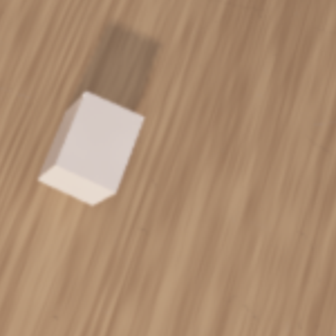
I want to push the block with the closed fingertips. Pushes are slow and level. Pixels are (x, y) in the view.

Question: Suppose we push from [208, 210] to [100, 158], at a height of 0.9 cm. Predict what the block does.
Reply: It slides along with almost no turn.

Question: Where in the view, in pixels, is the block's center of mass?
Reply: [89, 149]

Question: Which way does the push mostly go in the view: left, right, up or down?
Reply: left
